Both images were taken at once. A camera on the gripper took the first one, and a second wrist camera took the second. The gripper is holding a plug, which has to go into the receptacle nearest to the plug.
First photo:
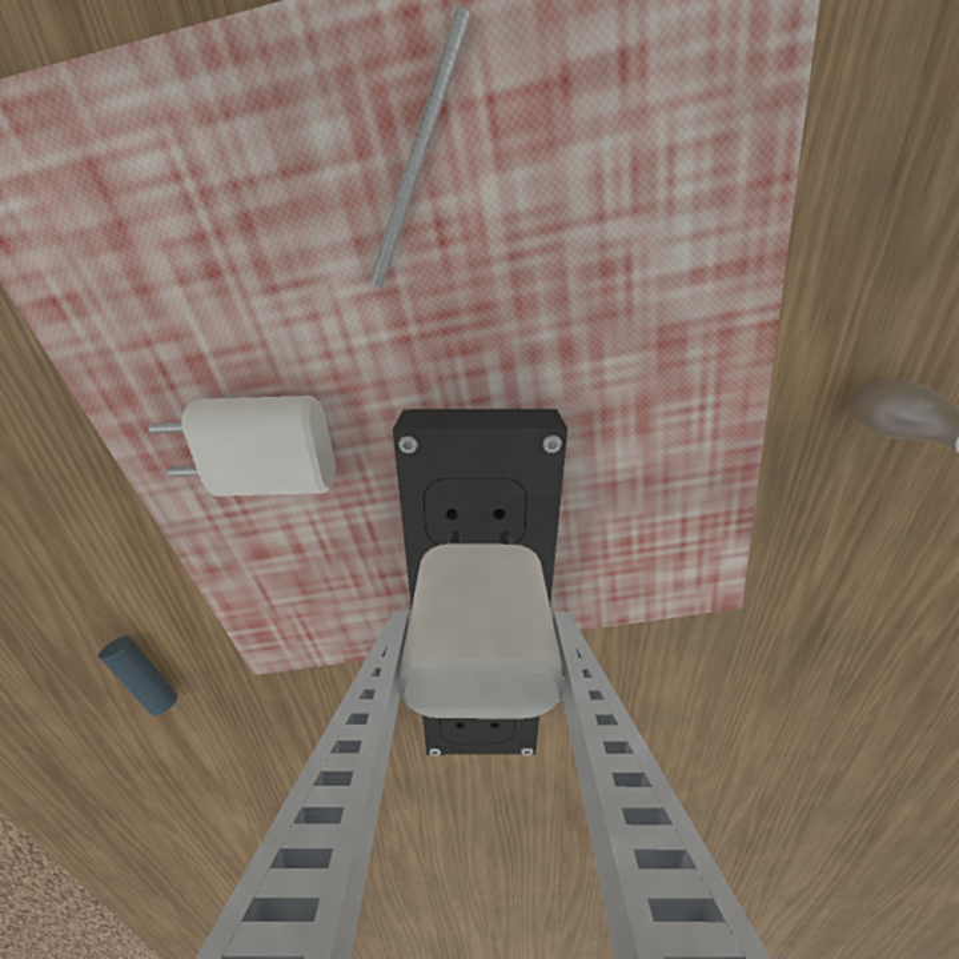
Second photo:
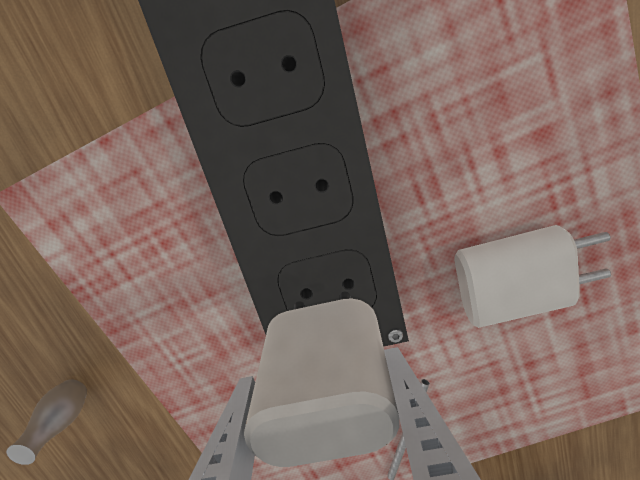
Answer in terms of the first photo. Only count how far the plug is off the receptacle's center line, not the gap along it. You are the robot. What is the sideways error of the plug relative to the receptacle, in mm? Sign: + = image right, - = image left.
+1.9 mm
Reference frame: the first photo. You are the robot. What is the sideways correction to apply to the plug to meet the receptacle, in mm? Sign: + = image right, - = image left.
-1.9 mm
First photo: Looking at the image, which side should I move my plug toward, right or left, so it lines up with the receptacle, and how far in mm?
Left, 1.9 mm
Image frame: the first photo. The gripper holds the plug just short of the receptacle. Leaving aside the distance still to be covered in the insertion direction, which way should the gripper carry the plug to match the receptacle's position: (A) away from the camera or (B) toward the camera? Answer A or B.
B
